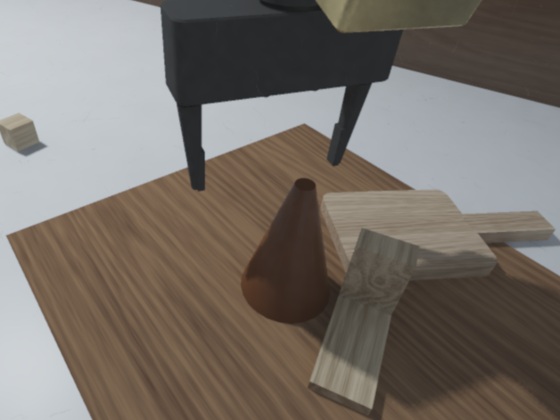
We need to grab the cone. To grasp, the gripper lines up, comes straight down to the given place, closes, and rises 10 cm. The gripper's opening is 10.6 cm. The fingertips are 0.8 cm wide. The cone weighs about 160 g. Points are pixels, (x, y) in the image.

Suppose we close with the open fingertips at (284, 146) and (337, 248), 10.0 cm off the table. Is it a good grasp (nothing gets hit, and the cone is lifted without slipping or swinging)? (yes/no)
yes
